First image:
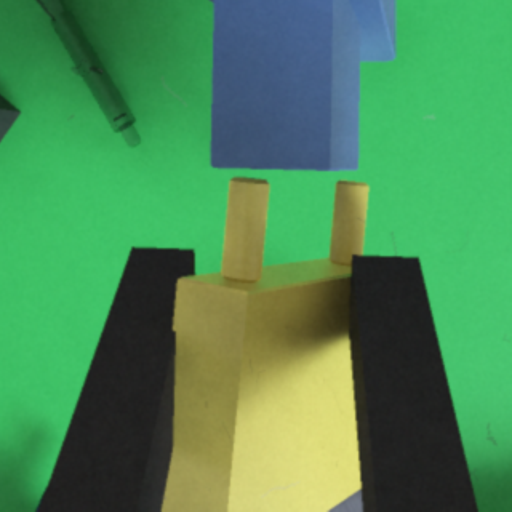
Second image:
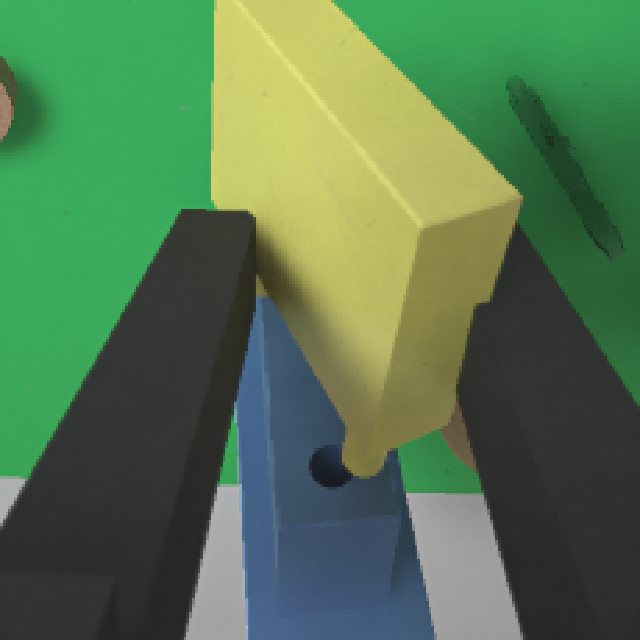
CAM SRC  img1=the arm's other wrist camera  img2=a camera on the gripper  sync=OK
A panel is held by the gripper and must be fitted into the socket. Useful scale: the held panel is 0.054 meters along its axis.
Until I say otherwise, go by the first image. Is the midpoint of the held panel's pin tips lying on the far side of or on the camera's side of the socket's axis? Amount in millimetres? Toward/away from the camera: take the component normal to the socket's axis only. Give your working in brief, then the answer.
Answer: The first image: leading end at (306, 179), socket at (296, 169)
The second image: leading end at (306, 365), socket at (317, 362)
Let g be the gap along the axis, d the offset away from the first image's camera, and s the offset to the right in the first image
s ≈ 1.7 mm
In the first image it looks 1.6 mm out along the axis: 1.0 g = 1.6
In the second image it looks -0.4 mm out along the axis: 0.59 g + 0.81 d = -0.4
Solving: g = 1.6 mm, d = -1.7 mm
So: camera's side, 1.7 mm
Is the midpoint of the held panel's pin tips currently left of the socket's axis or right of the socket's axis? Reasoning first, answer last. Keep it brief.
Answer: Leading end at (306, 179), socket at (296, 169)
Gap along the axis ≈ 1.6 mm
Pushed straight in, it lands at (306, 169)
Its miss has a component of 10.2 px right
Scale that way ≈ 6.19 px/mm
Offset = 10.2 / 6.19 = 1.6 mm
So: right
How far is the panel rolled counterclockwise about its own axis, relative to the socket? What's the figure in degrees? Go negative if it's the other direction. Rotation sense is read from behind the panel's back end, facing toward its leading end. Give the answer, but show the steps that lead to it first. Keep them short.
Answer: Across its leading end, its midline runs from (291, 178) to (322, 181)
Matched to the socket, that would run from (289, 178) to (324, 181)
So it's rolled about 21° counterclockwise
So: 21
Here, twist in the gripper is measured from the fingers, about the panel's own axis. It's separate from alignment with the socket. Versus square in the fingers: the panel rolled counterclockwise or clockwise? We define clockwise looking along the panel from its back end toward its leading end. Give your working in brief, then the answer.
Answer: Across its leading end, its midline runs from (291, 178) to (322, 181)
Square in the fingers, that would run from (289, 178) to (324, 181)
So it's rolled about 29° counterclockwise
So: counterclockwise
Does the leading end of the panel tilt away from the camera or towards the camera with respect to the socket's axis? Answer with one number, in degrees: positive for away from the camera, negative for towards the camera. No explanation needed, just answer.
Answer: -1
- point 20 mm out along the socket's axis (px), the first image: (294, 292)
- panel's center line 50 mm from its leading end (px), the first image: (278, 489)
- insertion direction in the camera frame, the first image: [0.02, -1.00, 0.04]
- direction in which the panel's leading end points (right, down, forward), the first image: [0.09, -1.00, 0.01]
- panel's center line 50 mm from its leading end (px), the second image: (343, 96)
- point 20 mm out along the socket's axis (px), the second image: (320, 276)
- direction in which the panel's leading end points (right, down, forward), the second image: [-0.10, 0.78, 0.62]
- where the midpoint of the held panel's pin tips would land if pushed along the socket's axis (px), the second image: (306, 371)
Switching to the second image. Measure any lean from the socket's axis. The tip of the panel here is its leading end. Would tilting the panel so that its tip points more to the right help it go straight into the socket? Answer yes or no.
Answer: yes
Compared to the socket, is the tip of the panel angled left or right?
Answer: Left.
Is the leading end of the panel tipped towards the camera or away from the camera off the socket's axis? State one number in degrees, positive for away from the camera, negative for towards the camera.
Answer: -1
